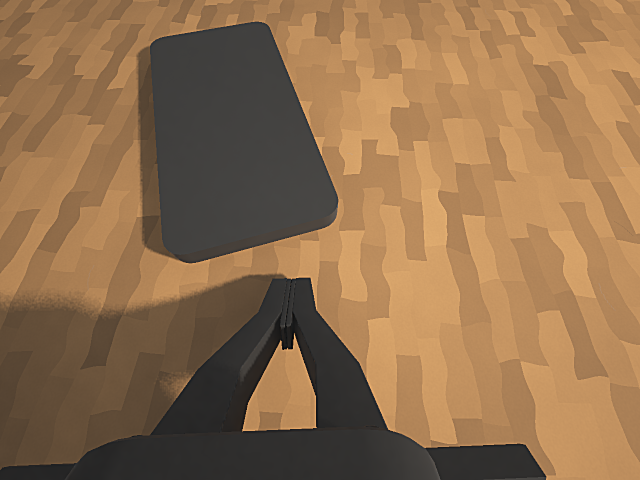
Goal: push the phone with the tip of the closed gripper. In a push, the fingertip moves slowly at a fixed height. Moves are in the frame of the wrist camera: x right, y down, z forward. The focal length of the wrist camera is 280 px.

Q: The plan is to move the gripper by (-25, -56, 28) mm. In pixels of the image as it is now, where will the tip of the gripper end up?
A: (246, 165)

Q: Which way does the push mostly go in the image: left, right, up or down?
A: up

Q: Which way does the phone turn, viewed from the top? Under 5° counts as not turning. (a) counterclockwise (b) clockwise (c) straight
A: c

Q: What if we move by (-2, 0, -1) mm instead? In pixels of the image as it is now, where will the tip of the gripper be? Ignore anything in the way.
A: (287, 288)

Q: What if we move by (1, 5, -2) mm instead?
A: (295, 303)
